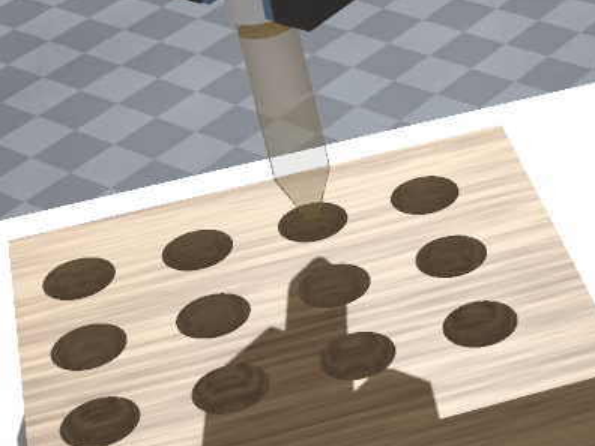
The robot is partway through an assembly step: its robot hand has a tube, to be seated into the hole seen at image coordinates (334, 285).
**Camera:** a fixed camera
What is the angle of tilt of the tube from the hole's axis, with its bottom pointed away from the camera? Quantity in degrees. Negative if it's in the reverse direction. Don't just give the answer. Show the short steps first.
If it were straight, the tube would be seen about 57° from end-on
It's seen about 62° from end-on
Its top leans 62 - 57 = 5° further from the camera, so its bottom points nearer to the camera
Answer: -5
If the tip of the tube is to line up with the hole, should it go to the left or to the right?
Right
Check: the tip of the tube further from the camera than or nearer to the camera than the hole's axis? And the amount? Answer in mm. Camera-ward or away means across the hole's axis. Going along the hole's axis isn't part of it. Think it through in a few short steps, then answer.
Bottom at [312, 215], hole at [334, 285]
Gap along the axis ≈ 6.5 mm
Pushed straight in, it lands at [317, 244]
Its miss has a component of 43.7 px further from the camera
Scale that way ≈ 3.11 px/mm
Offset = 43.7 / 3.11 = 14.1 mm
Answer: 14.1 mm further
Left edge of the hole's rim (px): [297, 292]
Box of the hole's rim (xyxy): [297, 263, 370, 308]
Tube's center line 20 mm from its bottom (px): [289, 120]
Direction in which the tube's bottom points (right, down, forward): [0.14, 0.91, 0.39]
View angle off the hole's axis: 55 degrees
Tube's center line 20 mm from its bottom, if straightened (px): [296, 123]
